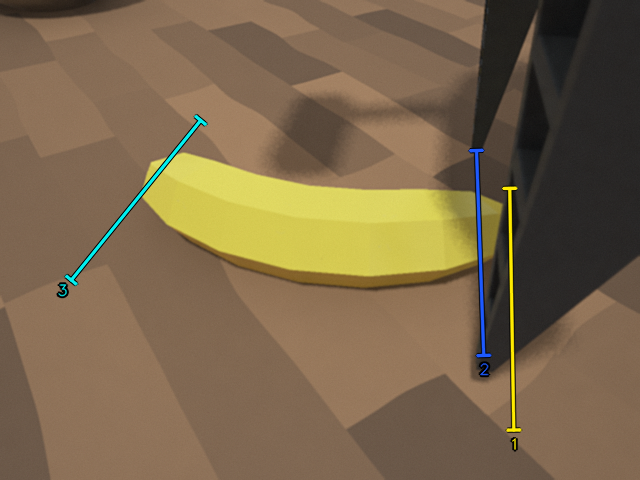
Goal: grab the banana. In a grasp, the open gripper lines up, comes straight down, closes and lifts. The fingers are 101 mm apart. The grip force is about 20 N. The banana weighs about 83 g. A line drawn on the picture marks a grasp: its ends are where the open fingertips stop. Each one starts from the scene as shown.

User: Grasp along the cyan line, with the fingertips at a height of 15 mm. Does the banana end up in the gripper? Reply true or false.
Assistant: false

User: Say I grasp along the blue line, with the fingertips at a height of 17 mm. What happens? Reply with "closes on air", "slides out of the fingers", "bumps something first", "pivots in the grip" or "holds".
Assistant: slides out of the fingers

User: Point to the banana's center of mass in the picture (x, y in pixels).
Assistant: [309, 221]
